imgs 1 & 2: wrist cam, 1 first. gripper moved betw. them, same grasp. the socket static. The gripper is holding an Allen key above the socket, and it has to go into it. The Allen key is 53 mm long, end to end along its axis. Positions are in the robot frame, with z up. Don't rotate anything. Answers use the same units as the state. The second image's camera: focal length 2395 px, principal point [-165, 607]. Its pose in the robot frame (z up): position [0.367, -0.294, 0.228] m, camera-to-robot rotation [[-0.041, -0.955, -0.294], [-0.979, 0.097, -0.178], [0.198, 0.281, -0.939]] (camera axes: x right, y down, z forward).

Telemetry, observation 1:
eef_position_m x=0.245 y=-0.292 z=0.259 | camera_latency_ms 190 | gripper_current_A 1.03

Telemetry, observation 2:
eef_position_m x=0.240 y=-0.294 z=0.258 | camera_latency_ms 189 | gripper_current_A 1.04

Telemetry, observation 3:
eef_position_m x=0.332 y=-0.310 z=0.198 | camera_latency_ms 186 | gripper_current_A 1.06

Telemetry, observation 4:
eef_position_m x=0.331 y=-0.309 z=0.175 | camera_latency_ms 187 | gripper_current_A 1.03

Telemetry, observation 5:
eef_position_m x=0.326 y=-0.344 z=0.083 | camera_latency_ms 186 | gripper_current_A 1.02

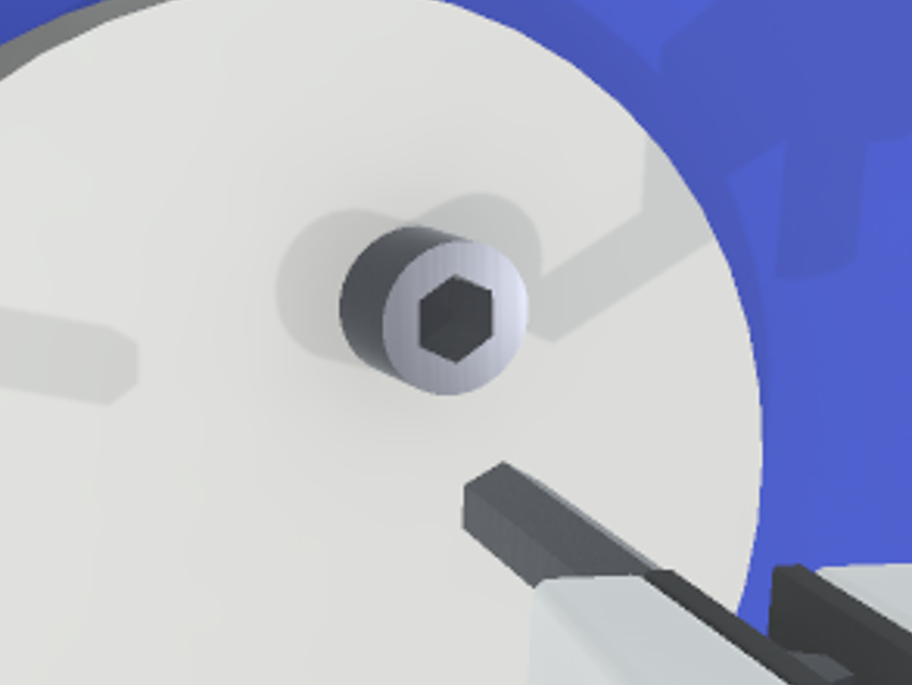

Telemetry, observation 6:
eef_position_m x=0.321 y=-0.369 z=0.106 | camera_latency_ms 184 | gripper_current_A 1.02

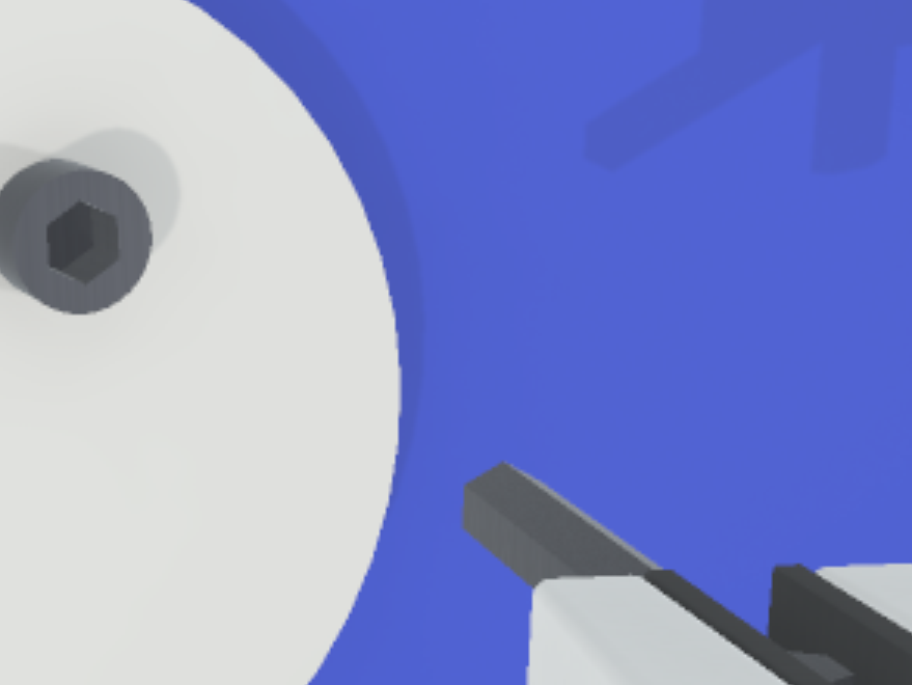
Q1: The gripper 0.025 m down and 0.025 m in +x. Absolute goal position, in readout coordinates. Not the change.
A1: x=0.346 y=-0.369 z=0.081

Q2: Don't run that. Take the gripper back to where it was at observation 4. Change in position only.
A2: x=0.010 y=0.060 z=0.069
